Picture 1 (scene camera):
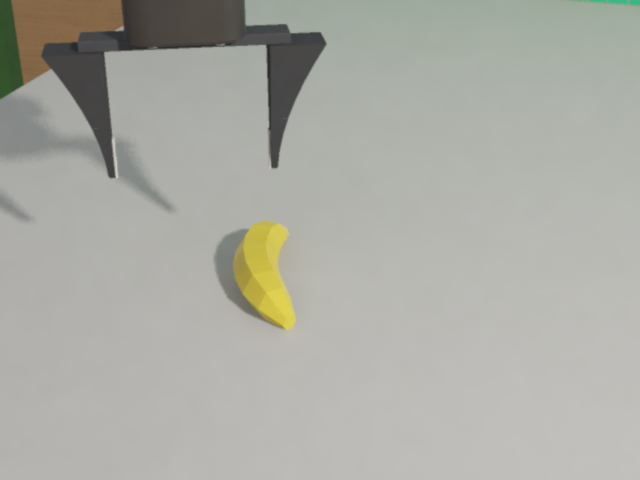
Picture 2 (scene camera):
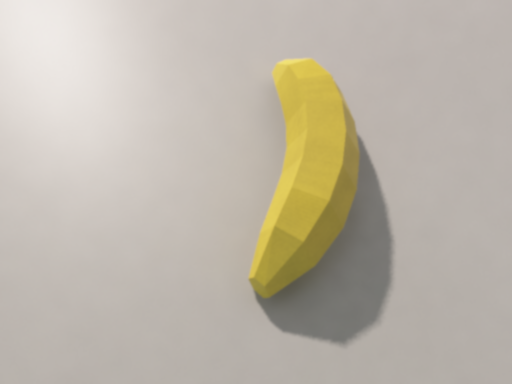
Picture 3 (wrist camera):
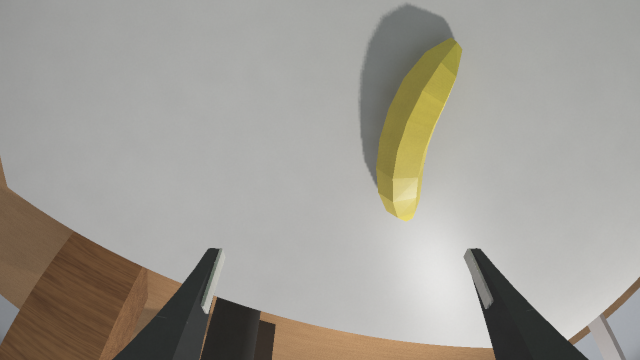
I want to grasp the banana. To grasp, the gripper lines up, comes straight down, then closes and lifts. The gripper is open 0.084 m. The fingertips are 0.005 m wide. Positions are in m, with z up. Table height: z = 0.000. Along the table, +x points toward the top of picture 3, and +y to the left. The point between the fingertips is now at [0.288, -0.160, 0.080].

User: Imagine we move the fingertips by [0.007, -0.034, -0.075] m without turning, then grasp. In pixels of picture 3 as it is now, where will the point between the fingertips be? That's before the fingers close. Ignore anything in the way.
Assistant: [402, 140]

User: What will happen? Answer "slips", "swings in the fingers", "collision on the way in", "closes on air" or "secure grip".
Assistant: secure grip
